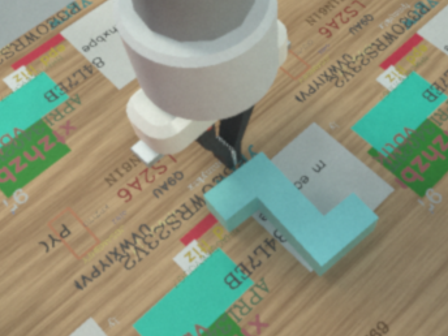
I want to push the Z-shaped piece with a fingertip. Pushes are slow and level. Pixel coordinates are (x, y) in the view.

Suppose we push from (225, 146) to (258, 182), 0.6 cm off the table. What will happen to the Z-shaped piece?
It slides along with almost no turn.
